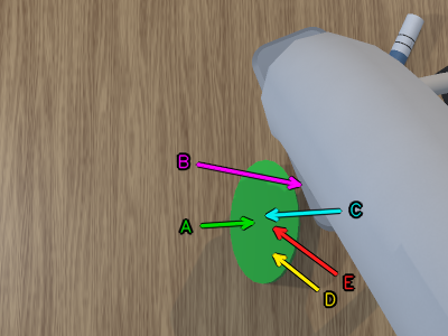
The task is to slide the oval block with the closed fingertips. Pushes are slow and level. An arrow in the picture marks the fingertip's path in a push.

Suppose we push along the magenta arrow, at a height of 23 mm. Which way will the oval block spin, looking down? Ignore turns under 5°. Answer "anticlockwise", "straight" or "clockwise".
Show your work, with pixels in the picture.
The push goes from (198, 164) to (298, 184).
In the picture, it goes mostly right.
The center of mass is at (266, 222).
The push's line passes above the center of mass.
Pushing right, above the center of mass, turns it clockwise.
Answer: clockwise
